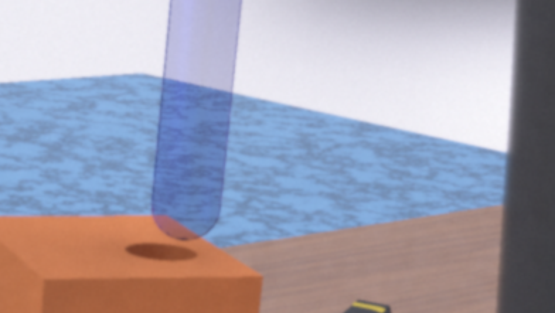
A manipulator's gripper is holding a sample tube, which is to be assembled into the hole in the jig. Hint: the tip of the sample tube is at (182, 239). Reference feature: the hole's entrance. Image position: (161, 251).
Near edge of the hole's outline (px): (160, 260)
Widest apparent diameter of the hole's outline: 73 px
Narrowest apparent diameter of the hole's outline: 17 px
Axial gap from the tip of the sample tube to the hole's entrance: 2.5 mm
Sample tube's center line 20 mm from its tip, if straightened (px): (191, 144)
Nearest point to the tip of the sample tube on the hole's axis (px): (162, 239)
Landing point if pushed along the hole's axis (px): (181, 251)
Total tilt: 1°
